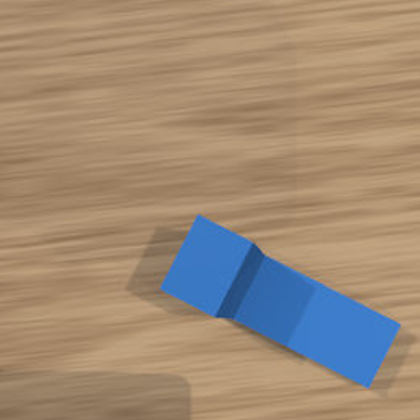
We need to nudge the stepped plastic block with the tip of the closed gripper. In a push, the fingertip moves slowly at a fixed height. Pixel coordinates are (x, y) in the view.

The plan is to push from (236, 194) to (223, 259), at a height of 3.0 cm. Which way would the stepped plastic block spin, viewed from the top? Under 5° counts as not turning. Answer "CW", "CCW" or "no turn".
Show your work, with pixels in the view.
In the view, it goes mostly down.
The center of mass is at (264, 295).
The push's line passes left of the center of mass.
Pushing down, left of the center of mass, turns it counterclockwise.
Answer: CCW
